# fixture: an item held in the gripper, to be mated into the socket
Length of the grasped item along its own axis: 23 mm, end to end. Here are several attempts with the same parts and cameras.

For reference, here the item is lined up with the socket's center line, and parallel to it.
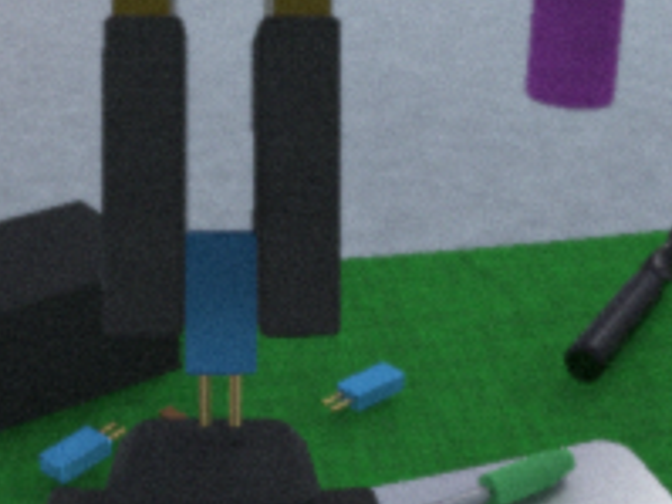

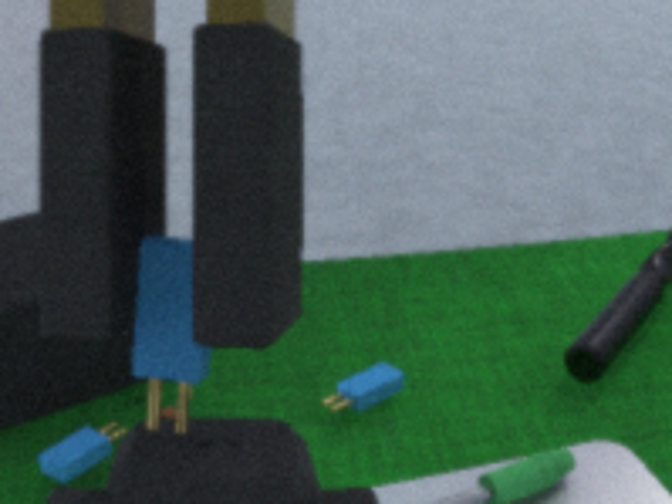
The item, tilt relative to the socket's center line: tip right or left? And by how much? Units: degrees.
4.1° left

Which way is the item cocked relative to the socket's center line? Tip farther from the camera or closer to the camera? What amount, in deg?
0.6° farther

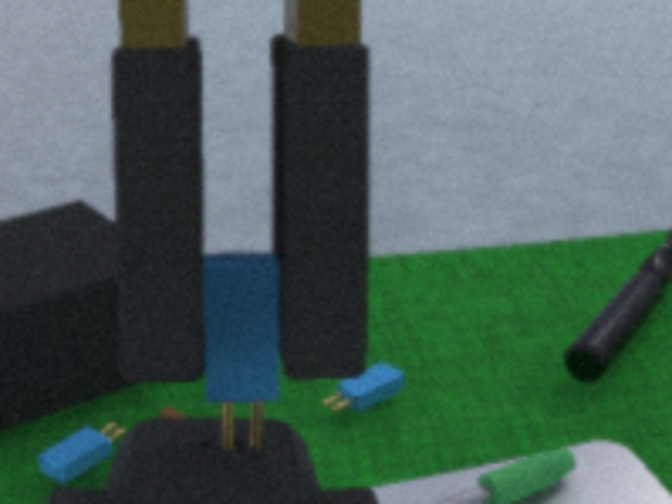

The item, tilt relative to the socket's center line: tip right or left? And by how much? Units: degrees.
0.7° right

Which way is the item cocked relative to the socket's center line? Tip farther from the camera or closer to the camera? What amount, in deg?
8.9° farther

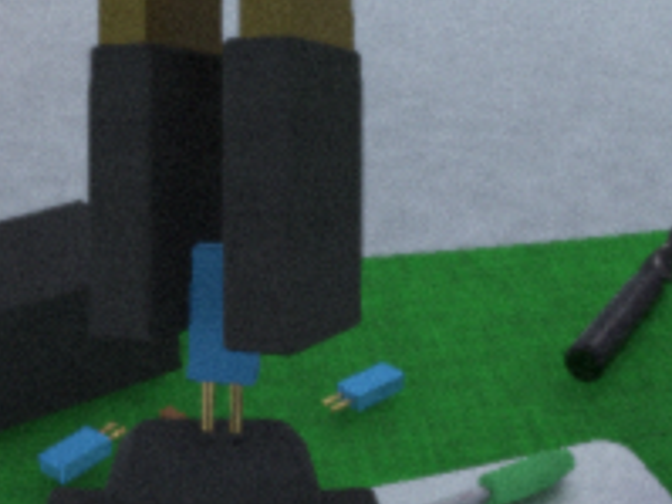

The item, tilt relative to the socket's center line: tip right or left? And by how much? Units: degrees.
2.5° left

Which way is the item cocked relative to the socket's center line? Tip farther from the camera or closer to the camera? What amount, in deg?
1.3° farther
